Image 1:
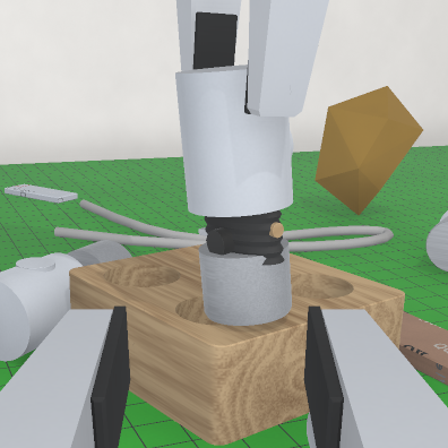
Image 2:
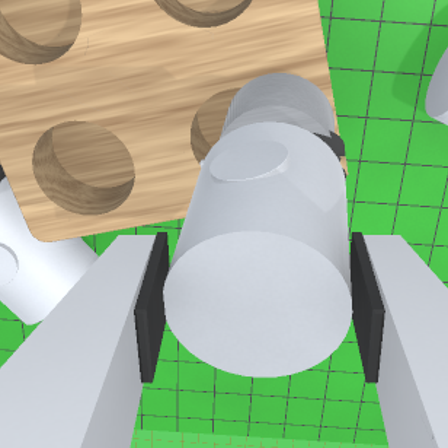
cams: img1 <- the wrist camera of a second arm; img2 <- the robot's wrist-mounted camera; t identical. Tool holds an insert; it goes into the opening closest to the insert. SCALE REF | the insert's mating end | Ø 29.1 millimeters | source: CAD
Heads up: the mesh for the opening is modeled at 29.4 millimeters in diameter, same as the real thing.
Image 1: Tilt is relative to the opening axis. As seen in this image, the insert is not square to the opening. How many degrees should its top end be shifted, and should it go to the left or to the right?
6.1 degrees, to the right
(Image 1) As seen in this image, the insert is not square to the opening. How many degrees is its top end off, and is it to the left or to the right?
6.1 degrees, to the left
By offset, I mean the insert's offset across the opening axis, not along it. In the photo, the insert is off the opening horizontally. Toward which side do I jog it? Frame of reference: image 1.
The left side
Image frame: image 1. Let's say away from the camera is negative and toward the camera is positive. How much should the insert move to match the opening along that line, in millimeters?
-6 mm
